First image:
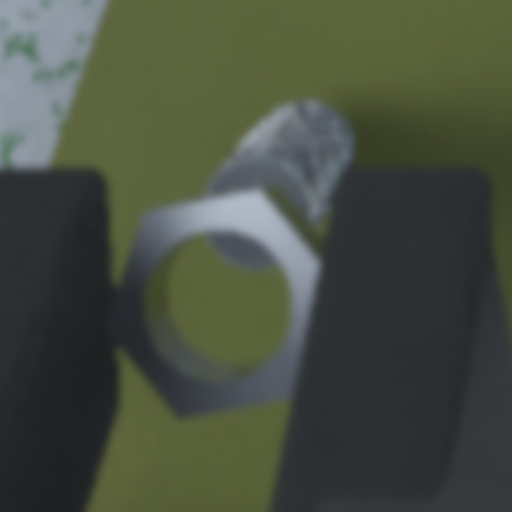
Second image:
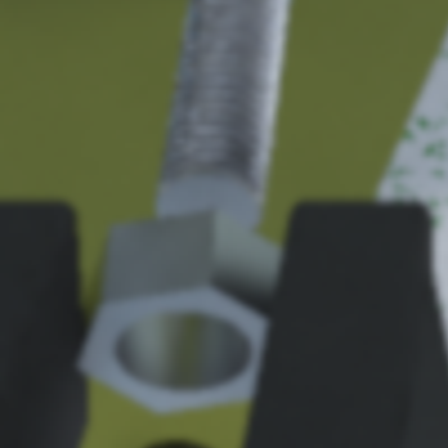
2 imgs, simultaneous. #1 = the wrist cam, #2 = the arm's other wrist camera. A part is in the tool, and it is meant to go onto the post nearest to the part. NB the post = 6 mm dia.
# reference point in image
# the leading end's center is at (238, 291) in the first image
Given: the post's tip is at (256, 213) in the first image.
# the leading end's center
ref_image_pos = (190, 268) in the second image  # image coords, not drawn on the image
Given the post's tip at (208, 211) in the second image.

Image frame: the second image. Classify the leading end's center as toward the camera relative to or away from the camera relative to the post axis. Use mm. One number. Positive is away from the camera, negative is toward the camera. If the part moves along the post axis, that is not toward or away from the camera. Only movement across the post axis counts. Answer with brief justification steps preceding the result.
The second image: leading end at (190, 268), post at (208, 211)
The first image: leading end at (238, 291), post at (256, 213)
Let g be the gap along the axis, d the offset away from the second image's camera, and s the offset to the right in the second image
s ≈ -0.5 mm
In the second image it looks 3.0 mm out along the axis: 0.75 g + 0.67 d = 3.0
In the first image it looks 3.4 mm out along the axis: 0.21 g - 0.87 d + 0.45 s = 3.4
Solving: g = 6.4 mm, d = -2.6 mm
So: -2.6

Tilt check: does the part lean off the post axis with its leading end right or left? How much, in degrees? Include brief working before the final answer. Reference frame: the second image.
Leading end at (190, 268)
10 mm back along its center line: (177, 436)
If it were straight, that would be at (166, 427)
The difference has a component of 12.1 px right
At about 20.61 px/mm, that's 12.1 / 20.61 = 0.6 mm
Its rear end leans asin(0.6 / 10) = 3° that way, so its leading end points left
So: 3° left

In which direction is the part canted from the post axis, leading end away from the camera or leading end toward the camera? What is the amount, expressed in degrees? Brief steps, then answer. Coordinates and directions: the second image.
Leading end at (190, 268)
10 mm back along its center line: (177, 436)
If it were straight, that would be at (166, 427)
The difference has a component of 8.4 px away from the camera
At about 12.85 px/mm, that's 8.4 / 12.85 = 0.7 mm
Its rear end leans asin(0.7 / 10) = 4° that way, so its leading end points toward the camera
So: 4° toward

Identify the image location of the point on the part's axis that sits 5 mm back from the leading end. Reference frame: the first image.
(219, 304)

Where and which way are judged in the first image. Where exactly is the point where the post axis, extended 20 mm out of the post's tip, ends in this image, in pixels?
(194, 292)

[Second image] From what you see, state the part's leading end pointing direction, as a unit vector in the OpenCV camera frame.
[-0.05, -0.65, 0.76]

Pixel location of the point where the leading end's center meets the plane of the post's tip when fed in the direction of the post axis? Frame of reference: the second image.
(204, 177)

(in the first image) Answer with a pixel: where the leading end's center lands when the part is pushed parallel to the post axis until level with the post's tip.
(256, 266)

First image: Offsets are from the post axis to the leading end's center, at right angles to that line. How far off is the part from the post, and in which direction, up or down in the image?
2.7 mm down

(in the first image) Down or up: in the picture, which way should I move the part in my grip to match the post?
up
